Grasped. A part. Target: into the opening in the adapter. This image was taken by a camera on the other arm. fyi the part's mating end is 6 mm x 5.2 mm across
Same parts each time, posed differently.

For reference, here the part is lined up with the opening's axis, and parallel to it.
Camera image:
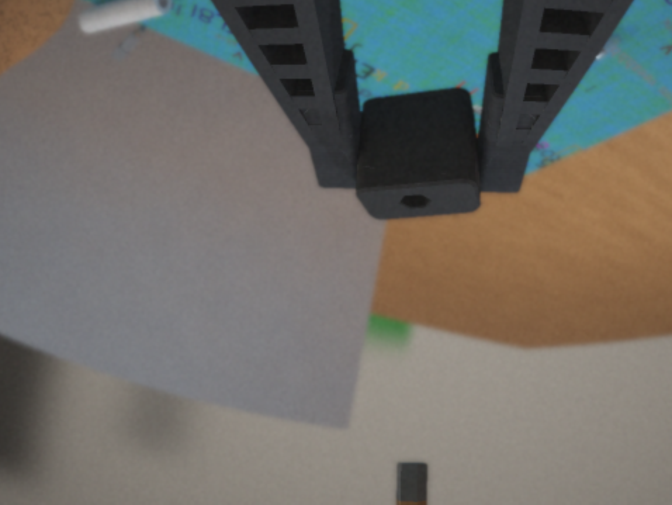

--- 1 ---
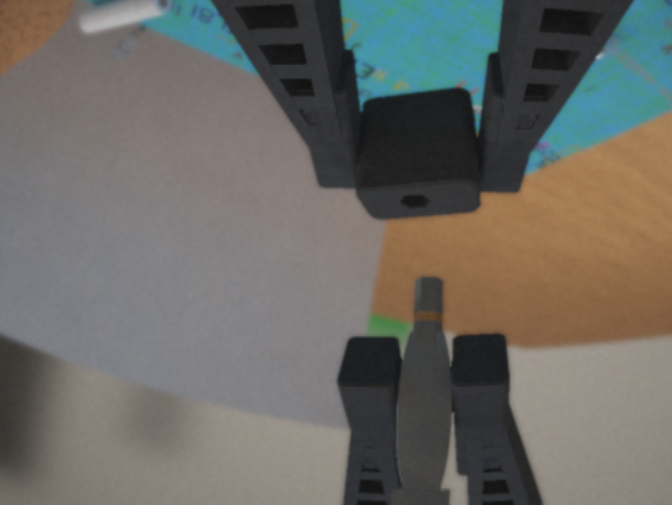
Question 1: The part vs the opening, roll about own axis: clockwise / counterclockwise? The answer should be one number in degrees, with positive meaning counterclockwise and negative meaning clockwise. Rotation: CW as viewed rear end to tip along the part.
-8
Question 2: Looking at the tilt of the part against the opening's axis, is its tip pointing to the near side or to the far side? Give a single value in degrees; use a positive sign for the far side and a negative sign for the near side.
1
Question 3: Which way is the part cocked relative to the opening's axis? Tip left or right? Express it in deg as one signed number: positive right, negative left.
2
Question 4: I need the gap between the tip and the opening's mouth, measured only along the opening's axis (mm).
18 mm

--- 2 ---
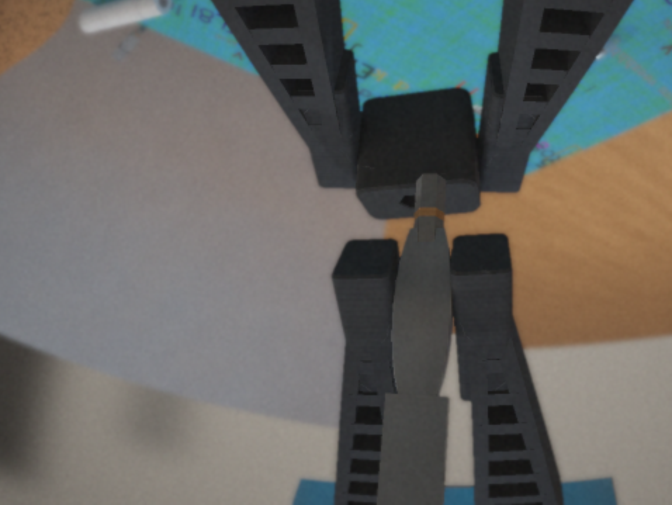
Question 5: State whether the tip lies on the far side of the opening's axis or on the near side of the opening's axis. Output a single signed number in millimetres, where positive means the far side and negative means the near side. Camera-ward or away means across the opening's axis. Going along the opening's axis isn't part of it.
-11
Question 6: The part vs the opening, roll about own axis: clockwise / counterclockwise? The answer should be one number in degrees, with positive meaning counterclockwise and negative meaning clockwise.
-4
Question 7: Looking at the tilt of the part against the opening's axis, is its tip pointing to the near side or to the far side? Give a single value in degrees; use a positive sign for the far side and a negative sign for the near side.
-1
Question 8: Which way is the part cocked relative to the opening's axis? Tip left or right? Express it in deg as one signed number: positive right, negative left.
3
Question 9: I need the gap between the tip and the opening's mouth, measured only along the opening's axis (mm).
0 mm
